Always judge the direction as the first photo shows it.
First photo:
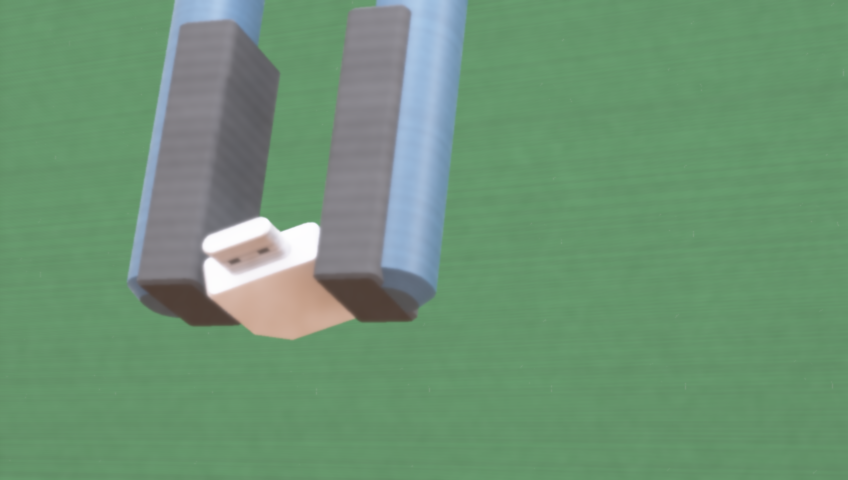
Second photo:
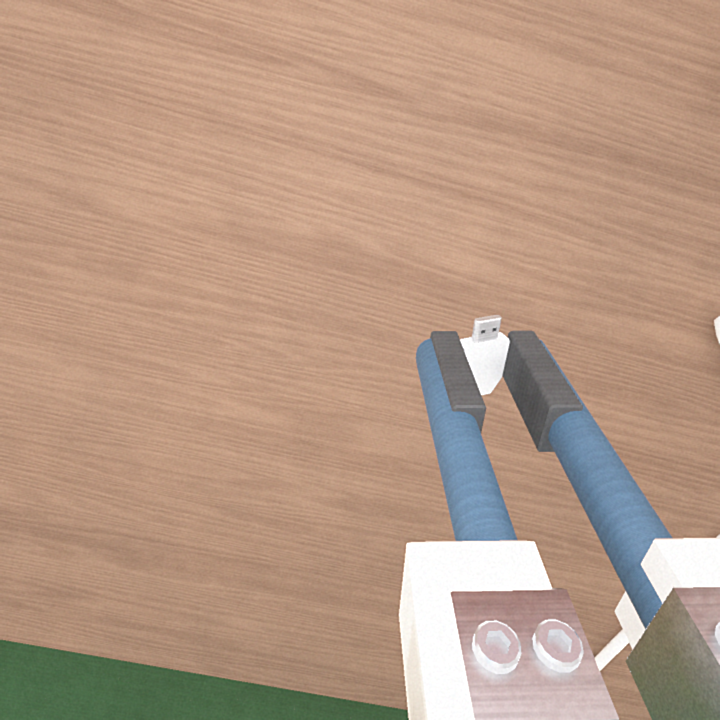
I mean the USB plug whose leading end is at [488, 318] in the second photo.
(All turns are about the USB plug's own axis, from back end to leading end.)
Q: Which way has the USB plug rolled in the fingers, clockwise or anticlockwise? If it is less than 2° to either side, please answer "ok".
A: Anticlockwise
